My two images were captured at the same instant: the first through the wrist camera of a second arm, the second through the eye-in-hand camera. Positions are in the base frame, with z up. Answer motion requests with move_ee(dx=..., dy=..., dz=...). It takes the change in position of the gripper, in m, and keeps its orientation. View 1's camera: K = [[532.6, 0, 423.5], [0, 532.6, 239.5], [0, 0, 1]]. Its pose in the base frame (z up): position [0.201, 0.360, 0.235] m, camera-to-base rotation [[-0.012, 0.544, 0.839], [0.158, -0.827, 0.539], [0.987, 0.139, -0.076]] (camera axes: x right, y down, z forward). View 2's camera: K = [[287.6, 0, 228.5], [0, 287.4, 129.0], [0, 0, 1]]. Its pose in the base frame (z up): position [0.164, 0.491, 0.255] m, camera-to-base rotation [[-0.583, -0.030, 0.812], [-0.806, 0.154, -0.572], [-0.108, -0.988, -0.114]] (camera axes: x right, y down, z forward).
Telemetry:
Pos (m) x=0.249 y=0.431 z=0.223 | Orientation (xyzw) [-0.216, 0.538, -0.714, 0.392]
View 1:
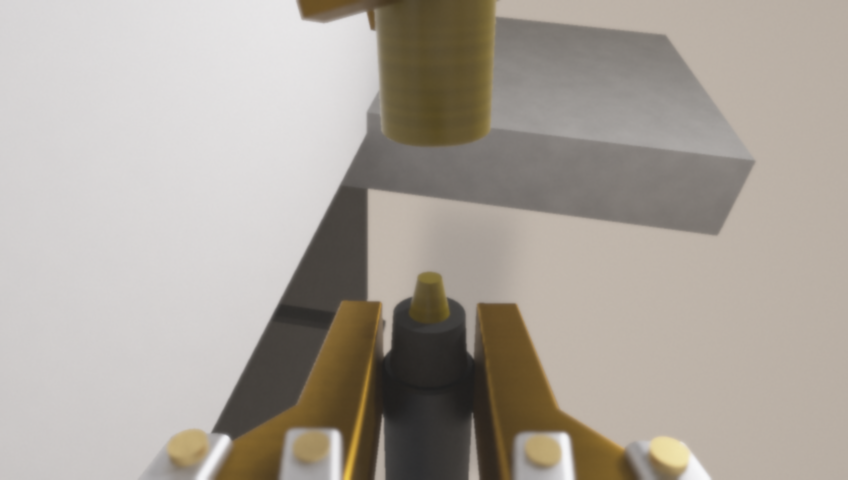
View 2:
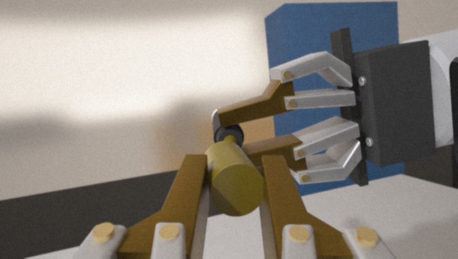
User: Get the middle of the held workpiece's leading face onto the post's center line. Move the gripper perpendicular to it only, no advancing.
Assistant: move_ee(dx=-0.003, dy=-0.004, dz=0.000)
